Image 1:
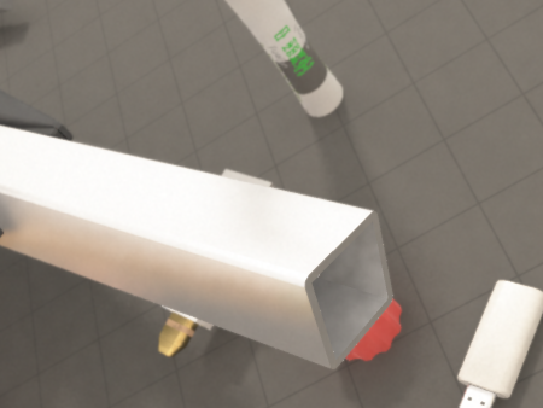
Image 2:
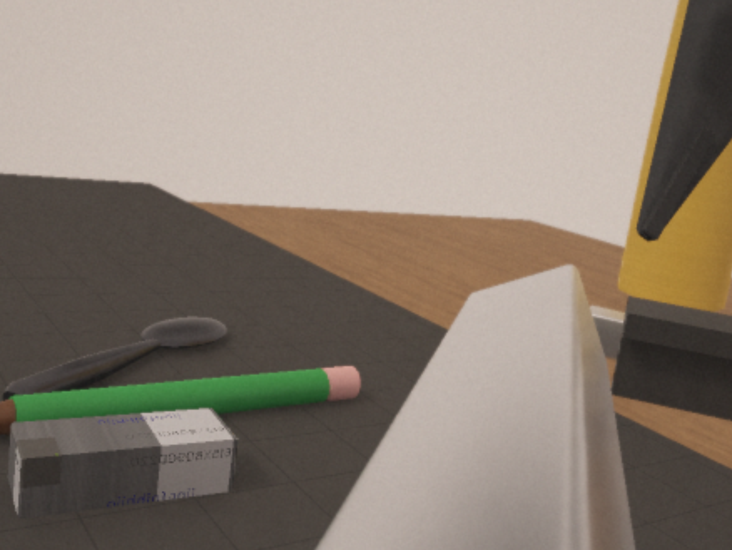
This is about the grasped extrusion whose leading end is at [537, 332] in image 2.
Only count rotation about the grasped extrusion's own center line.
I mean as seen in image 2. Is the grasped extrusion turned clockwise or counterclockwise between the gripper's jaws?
Counterclockwise
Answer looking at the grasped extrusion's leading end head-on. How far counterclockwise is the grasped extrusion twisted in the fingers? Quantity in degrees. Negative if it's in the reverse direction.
-17
